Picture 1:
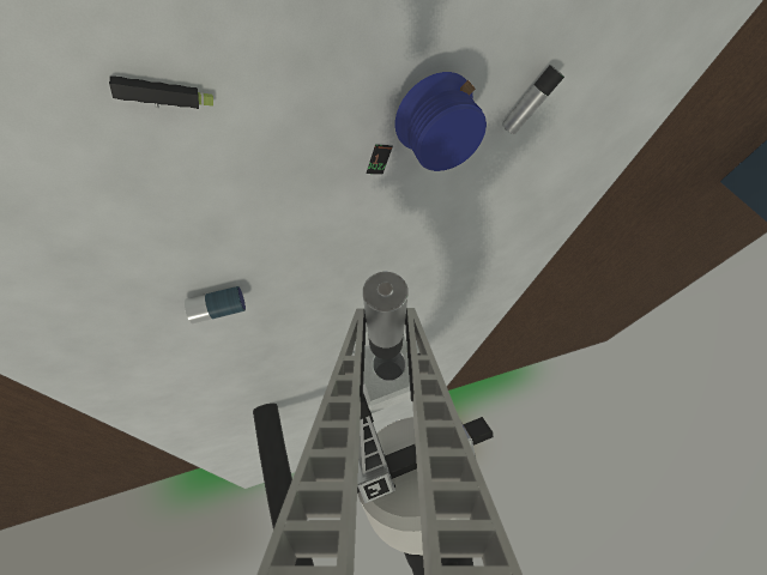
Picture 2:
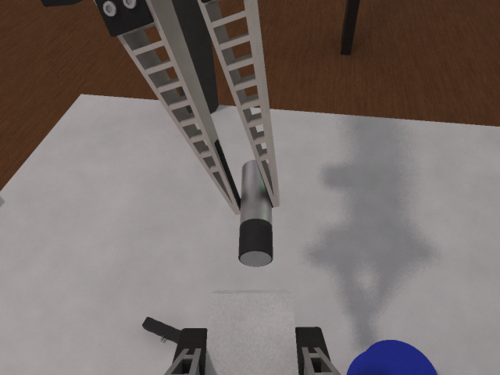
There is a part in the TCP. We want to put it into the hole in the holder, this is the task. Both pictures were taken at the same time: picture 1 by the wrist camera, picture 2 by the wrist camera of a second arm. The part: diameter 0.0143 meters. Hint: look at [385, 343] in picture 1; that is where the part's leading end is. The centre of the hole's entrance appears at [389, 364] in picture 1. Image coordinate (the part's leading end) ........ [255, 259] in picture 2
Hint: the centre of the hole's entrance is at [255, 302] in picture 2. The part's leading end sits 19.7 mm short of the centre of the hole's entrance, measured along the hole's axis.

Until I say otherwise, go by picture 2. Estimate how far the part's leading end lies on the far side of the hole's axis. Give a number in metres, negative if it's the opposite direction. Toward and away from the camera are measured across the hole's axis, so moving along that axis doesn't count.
0.005

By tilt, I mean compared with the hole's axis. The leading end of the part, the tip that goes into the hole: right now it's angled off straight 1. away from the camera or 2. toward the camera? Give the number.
2
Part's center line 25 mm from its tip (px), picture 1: [385, 321]
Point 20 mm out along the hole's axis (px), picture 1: [389, 353]
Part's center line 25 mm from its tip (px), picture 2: [256, 209]
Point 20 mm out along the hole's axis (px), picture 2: [254, 253]
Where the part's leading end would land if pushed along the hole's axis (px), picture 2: [256, 307]
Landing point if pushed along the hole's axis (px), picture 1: [386, 354]

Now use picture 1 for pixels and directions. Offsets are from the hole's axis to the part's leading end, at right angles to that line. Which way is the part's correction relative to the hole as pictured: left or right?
Right
